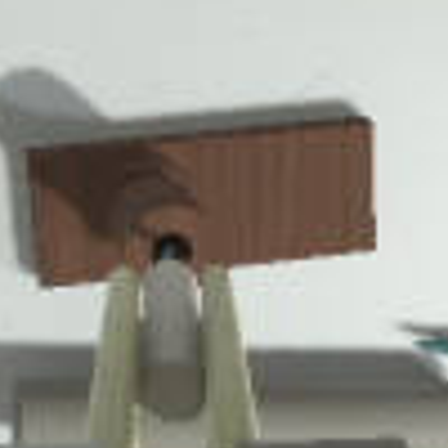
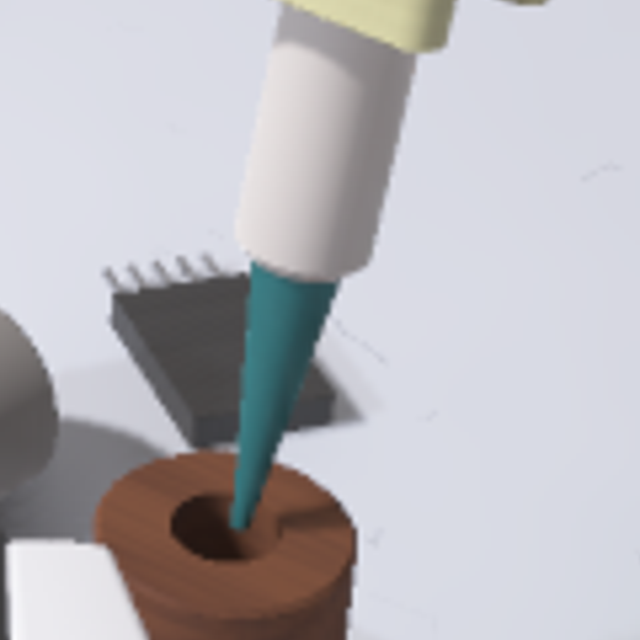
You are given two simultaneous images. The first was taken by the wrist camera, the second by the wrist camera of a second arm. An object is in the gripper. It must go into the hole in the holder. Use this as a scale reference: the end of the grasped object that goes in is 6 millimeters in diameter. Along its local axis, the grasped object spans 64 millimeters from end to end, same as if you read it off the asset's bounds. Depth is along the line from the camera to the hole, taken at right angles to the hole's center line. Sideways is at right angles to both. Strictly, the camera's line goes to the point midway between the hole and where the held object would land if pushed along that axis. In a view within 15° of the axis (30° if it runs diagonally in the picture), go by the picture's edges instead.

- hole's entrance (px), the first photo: [171, 252]
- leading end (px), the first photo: [169, 248]
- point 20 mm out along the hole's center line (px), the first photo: [192, 290]
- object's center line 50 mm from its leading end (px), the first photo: [170, 354]
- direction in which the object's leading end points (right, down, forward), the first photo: [0.06, -0.27, 0.96]
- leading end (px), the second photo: [240, 525]
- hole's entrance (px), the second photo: [225, 527]
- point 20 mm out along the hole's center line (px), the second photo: [249, 276]
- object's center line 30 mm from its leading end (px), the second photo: [330, 118]
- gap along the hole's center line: 0 mm
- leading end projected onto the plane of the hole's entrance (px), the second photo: [240, 528]
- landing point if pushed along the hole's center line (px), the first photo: [168, 248]

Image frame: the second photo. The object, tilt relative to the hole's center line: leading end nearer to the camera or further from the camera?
nearer

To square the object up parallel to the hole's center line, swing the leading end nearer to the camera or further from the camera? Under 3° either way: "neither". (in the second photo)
further

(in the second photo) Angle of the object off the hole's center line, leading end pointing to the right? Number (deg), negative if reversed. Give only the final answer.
-6

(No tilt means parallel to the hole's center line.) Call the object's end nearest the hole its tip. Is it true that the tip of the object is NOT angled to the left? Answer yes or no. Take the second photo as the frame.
no
